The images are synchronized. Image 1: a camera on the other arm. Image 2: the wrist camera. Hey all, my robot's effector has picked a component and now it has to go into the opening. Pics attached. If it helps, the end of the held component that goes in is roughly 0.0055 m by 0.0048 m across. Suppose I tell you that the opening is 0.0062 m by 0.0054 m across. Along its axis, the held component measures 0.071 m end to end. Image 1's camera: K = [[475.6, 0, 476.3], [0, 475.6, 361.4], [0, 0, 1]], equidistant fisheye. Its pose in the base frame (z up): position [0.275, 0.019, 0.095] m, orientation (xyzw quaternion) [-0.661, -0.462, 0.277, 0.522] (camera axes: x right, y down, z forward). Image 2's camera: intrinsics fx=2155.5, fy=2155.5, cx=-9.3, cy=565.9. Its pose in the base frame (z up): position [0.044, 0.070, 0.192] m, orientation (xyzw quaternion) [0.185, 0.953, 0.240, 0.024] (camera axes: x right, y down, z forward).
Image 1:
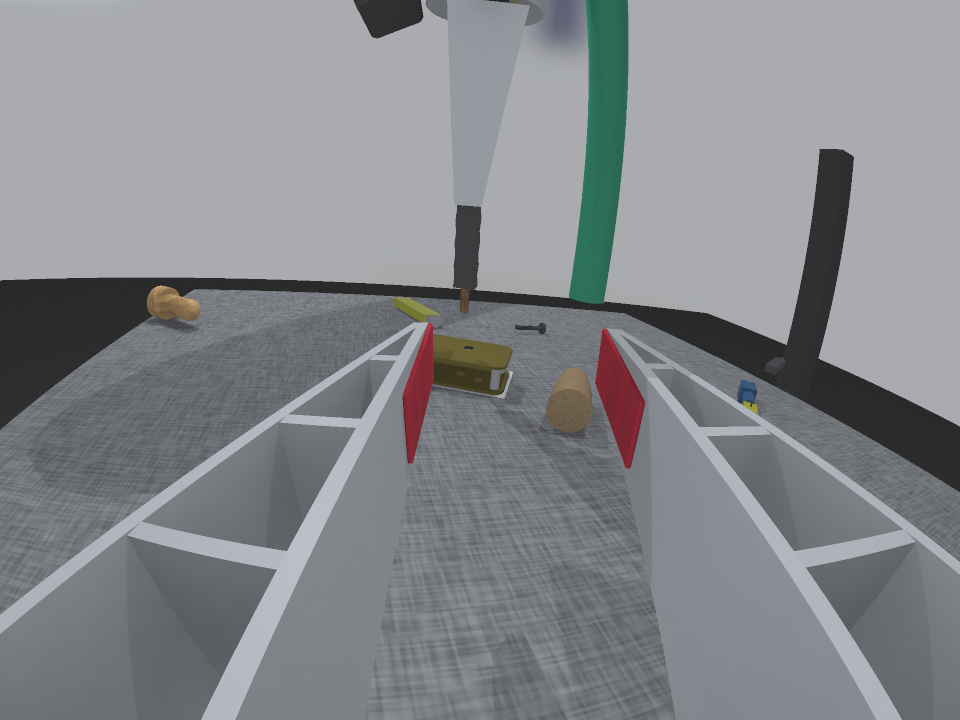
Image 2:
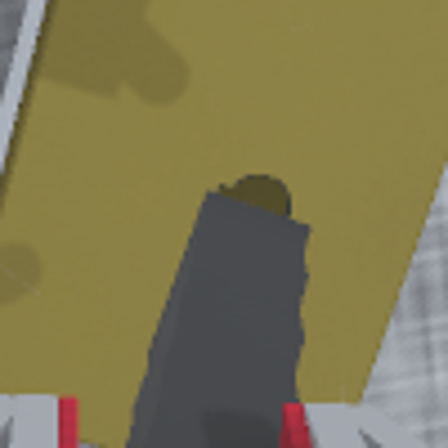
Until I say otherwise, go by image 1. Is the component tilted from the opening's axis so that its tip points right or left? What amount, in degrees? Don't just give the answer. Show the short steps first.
Tip at (464, 312)
50 mm back along its center line: (468, 223)
If it were straight, that would be at (472, 222)
The difference has a component of 4.3 px left
At about 1.91 px/mm, that's 4.3 / 1.91 = 2.3 mm
Its rear end leans asin(2.3 / 50) = 3° that way, so its tip points right
=> 3° right
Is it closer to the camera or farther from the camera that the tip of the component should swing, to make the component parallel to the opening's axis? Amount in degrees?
6° closer
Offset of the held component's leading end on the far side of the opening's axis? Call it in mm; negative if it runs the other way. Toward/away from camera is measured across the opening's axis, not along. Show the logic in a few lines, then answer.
Image 1: tip at (464, 312), opening at (468, 347)
Image 2: tip at (238, 232), opening at (257, 207)
Let g be the gap along the axis, d the offset away from image 1's camera, and s the offset to the right in image 1
s ≈ -4.7 mm
In image 1 it looks 19.5 mm out along the axis: 0.93 g + 0.36 d = 19.5
In image 2 it looks -1.7 mm across the axis (right is positive): 0.95 d - 0.33 s = -1.7
Solving: g = 22.3 mm, d = -3.4 mm
=> -3.4
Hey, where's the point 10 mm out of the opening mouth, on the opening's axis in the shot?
(470, 331)
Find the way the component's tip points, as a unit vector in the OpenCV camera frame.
[-0.05, 0.87, 0.48]
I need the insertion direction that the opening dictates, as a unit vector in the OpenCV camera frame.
[-0.10, 0.92, 0.38]
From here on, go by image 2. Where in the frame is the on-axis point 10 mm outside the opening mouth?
(265, 244)
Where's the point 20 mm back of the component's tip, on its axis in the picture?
(225, 310)
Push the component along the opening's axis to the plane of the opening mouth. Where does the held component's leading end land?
(222, 150)
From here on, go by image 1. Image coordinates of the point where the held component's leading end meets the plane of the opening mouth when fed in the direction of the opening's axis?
(460, 349)
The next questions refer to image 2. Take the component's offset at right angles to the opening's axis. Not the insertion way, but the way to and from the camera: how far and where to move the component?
5.5 mm farther from the camera
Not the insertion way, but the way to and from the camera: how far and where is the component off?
5.5 mm too close to the camera
